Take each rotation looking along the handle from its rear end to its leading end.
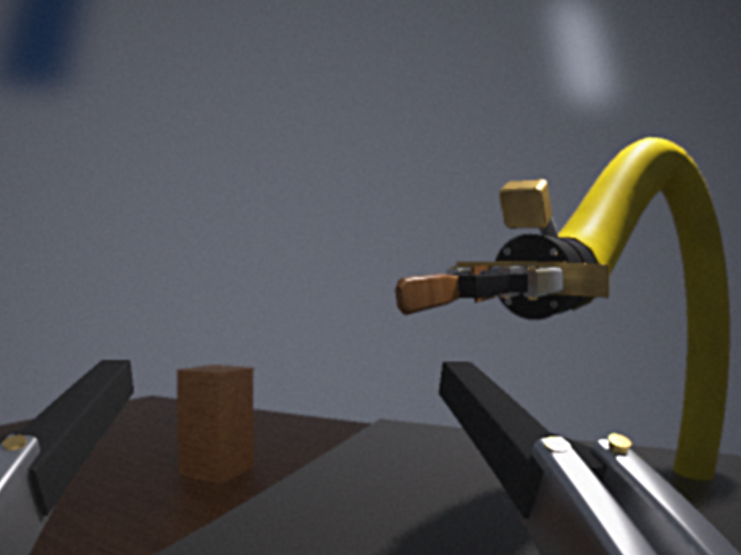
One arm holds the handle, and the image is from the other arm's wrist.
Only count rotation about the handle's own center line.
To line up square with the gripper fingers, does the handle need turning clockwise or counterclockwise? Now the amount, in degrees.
Counterclockwise, 5.2 degrees
